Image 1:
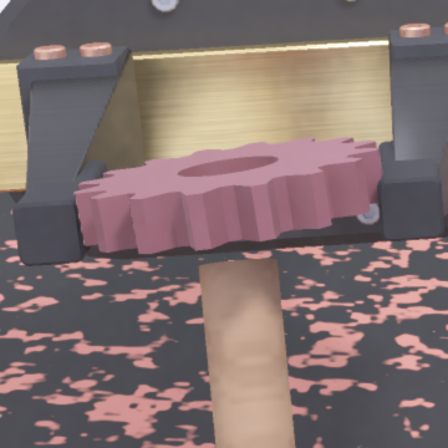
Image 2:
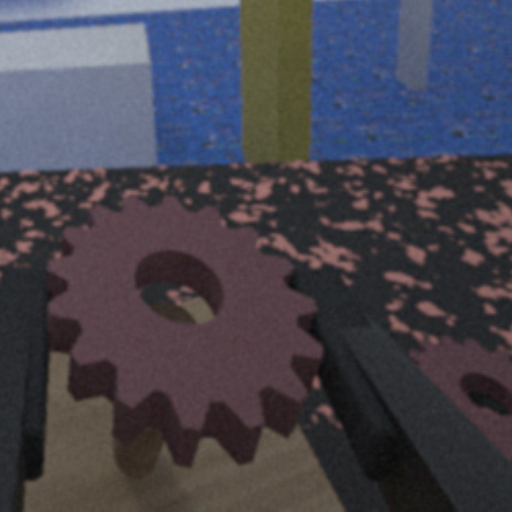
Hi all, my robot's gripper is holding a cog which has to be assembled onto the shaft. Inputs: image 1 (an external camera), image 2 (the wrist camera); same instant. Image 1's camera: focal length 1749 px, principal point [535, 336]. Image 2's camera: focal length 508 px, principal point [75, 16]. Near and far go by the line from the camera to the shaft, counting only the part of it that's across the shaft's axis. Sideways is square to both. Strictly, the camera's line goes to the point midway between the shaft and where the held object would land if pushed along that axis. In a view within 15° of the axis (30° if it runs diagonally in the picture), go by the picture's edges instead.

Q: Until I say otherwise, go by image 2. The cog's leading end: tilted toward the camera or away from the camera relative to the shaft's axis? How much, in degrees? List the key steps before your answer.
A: If it were straight, the cog would be seen about 26° from end-on
It's seen about 42° from end-on
Its rear end leans 42 - 26 = 16° away from the camera, so its leading end points toward the camera
So: Toward, 16°
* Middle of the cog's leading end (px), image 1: [236, 217]
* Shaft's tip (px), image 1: [238, 263]
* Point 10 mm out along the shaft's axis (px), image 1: [231, 193]
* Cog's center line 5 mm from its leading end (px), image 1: [231, 182]
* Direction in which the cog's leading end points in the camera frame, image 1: [0.12, 0.96, 0.26]
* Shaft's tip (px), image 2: [169, 334]
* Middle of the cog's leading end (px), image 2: [172, 317]
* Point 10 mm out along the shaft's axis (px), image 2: [178, 306]
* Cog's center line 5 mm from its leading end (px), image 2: [176, 295]
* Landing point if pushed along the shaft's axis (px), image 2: [167, 335]
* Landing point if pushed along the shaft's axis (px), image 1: [241, 262]
